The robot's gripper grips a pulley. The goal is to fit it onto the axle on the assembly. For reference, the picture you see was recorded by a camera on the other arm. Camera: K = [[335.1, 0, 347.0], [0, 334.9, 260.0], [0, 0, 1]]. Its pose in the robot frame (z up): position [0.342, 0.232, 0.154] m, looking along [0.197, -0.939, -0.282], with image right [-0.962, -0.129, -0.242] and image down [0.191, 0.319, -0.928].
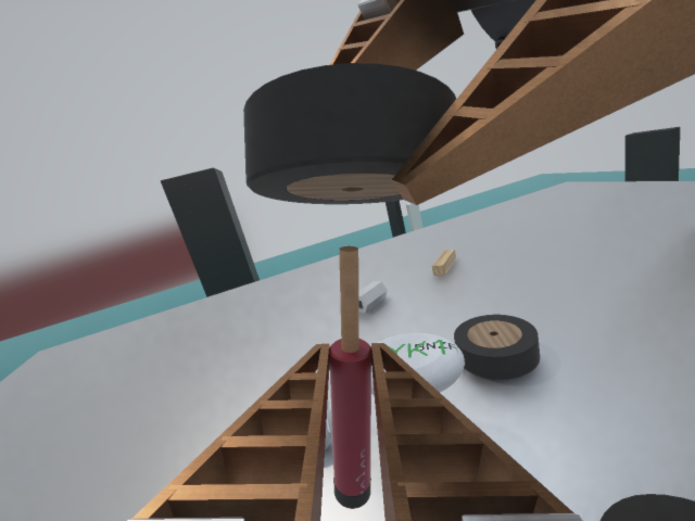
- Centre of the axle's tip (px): (348, 248)
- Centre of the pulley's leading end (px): (352, 189)
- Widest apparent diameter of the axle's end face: 19 px
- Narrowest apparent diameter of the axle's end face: 6 px
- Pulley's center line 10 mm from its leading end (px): (351, 151)
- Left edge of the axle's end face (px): (339, 248)
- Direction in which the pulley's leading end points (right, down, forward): [0.03, 1.00, 0.02]
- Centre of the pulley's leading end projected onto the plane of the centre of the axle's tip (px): (352, 247)
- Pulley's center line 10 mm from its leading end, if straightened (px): (351, 149)
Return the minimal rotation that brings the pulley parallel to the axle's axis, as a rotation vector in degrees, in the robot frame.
[-17, -3, -4]
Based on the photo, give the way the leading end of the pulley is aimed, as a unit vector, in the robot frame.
[0.17, 0.30, -0.94]
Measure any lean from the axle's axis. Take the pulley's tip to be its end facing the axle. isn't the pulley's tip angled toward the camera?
yes
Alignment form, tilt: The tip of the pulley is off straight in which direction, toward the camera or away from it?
The tip is off straight by 18° toward the camera.
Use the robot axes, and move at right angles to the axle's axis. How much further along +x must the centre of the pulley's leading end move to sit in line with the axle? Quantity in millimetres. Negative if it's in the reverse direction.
1.0
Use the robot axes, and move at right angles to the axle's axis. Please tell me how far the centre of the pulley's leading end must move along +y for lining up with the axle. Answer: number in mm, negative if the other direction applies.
0.9
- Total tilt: 18°
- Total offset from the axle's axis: 1.4 mm
